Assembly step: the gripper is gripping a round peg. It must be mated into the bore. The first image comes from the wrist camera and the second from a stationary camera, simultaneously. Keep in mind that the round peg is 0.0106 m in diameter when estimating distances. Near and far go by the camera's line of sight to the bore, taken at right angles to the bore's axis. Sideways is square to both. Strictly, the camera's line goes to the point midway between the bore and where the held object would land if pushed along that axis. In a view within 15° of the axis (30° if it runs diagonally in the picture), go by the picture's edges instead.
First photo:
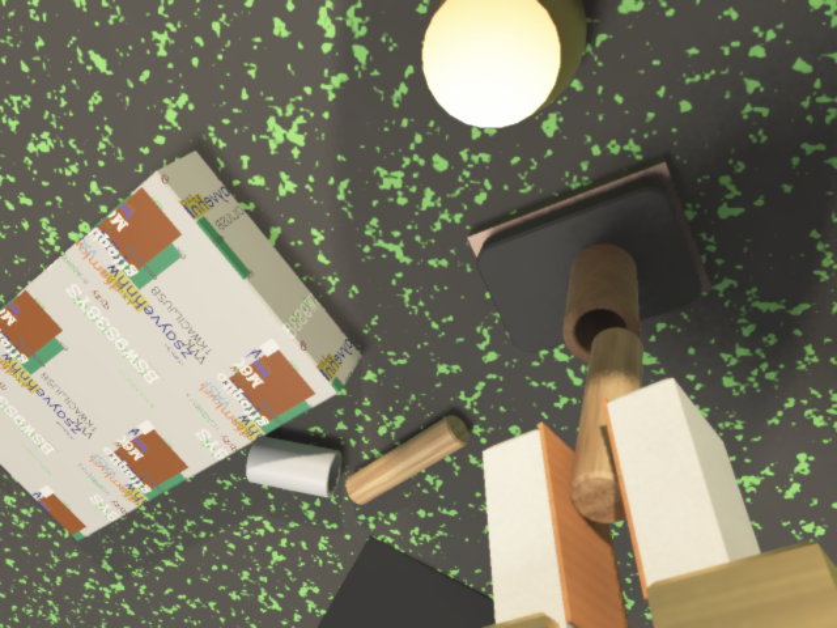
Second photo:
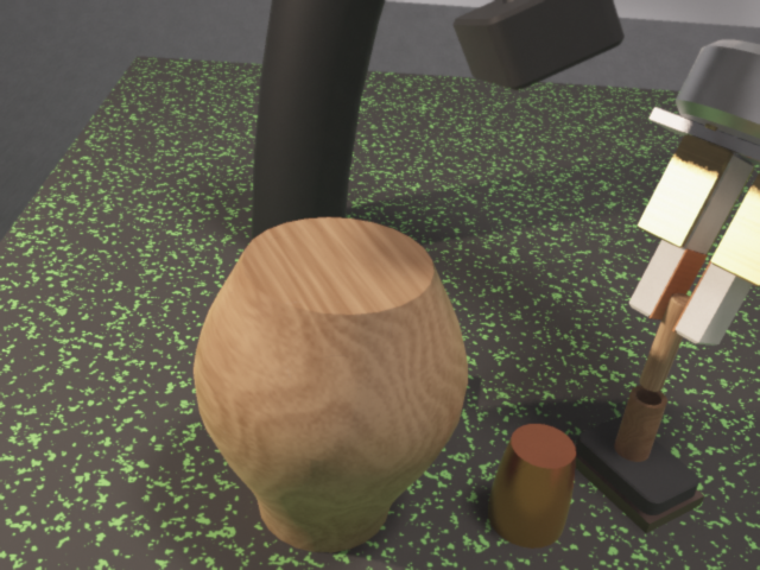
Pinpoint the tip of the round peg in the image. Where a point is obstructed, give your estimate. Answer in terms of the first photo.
[617, 348]
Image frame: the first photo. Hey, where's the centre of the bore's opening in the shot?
[600, 332]
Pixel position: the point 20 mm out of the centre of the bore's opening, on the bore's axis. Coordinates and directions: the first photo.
[598, 381]
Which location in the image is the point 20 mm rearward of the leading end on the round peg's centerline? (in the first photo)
[612, 401]
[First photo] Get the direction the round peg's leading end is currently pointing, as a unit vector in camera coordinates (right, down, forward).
[0.28, -0.46, 0.84]
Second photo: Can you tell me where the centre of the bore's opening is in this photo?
[648, 396]
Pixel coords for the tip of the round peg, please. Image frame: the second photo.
[650, 384]
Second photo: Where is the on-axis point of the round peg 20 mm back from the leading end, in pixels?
[663, 350]
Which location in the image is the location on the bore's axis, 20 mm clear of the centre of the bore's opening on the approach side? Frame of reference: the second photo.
[660, 361]
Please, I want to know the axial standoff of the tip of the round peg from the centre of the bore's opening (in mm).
3.9
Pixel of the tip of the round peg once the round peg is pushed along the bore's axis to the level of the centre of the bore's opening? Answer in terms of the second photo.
[648, 391]
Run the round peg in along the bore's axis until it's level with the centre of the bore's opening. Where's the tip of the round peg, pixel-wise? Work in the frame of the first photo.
[617, 339]
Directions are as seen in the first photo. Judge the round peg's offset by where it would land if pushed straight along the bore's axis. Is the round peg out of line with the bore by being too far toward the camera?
No
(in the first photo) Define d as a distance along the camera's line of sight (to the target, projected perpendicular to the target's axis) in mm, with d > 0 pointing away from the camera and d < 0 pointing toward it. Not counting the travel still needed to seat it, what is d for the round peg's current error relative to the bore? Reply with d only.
1.4
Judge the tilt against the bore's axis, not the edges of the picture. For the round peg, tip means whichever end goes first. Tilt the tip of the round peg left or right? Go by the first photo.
Left
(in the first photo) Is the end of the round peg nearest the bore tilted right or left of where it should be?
right
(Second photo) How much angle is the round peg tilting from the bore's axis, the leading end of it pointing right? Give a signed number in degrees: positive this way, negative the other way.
-3
